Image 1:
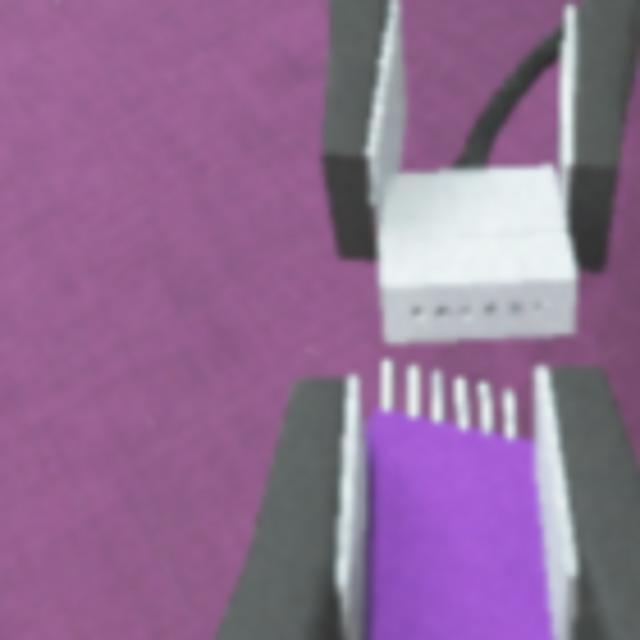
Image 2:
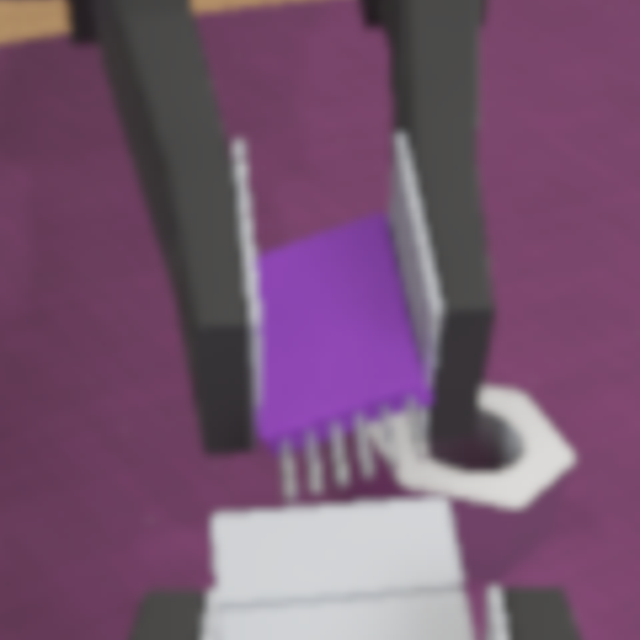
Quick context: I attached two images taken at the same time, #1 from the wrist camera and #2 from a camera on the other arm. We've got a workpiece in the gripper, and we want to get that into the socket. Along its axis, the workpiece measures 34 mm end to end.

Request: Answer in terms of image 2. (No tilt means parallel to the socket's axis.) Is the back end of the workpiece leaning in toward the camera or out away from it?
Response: away
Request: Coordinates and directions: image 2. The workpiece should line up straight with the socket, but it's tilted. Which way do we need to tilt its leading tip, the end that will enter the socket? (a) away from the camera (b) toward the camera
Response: a
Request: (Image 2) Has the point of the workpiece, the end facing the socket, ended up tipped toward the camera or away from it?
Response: Toward the camera
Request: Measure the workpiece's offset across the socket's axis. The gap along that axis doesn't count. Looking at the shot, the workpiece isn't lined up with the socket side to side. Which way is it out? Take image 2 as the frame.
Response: Right
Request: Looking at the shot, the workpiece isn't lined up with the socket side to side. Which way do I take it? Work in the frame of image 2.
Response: Left
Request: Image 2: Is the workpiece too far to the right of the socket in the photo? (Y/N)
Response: Y
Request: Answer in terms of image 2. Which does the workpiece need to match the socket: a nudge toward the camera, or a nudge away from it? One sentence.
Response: It needs a nudge toward the camera.
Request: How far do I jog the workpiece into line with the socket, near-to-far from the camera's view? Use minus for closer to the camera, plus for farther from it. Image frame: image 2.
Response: -3 mm
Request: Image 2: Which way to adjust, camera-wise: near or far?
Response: Near.
